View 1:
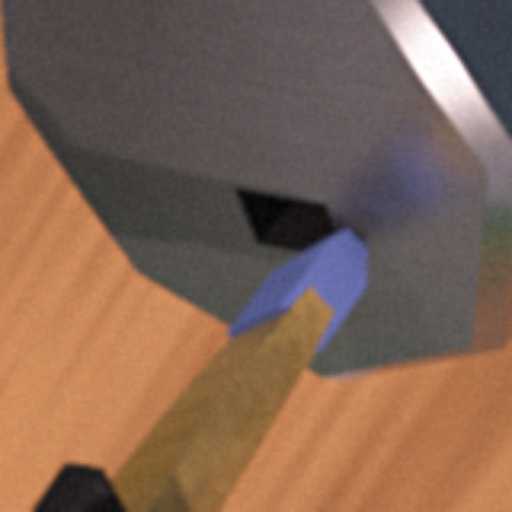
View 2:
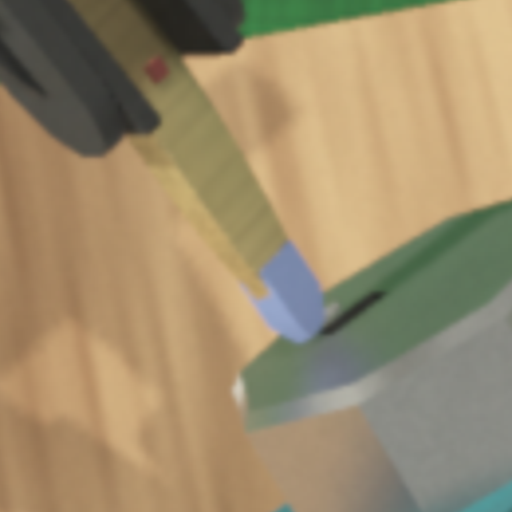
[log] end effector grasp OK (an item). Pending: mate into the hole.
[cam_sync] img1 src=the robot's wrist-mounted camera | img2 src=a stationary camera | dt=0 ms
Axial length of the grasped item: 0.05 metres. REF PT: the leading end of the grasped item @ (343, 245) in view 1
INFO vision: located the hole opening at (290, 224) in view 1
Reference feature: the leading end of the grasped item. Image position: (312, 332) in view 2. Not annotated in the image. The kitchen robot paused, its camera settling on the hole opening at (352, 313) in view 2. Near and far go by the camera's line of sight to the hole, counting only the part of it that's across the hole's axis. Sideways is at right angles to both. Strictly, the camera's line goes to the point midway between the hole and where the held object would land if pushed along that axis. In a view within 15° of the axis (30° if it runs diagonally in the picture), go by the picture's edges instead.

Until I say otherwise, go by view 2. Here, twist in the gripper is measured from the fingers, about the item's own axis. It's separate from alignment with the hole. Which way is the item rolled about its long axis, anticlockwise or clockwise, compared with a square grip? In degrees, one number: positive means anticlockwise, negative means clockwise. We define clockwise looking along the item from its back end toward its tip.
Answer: 30
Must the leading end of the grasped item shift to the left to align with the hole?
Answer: No
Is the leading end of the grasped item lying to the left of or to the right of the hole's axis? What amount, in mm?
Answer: Left, 4 mm
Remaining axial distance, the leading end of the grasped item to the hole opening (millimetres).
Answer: 1 mm
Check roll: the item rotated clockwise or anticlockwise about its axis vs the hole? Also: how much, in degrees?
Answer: Anticlockwise, 30 deg
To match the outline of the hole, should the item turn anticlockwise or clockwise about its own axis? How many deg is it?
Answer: Clockwise, 30 deg
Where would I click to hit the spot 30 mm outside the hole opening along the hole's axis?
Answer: (198, 56)
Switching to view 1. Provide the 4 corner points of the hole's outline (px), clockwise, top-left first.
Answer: (235, 188), (325, 205), (346, 260), (257, 242)
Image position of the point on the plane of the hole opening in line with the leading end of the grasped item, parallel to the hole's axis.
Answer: (350, 237)
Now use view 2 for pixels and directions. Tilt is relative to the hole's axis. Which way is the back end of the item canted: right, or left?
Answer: It's canted left.
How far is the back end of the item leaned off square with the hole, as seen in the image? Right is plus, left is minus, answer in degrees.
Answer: -3°
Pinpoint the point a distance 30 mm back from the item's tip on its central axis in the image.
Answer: (144, 81)
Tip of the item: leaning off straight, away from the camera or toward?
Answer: Toward
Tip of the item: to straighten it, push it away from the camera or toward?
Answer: Away
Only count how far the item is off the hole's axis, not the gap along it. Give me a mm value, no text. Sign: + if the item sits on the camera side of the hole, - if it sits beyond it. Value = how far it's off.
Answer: 1
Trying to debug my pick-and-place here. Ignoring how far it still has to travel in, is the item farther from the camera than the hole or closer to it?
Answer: Closer
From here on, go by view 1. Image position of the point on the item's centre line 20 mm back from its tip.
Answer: (174, 480)
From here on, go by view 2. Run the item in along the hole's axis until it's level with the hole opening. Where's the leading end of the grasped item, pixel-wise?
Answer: (316, 339)
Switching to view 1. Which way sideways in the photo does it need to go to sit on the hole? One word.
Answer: left
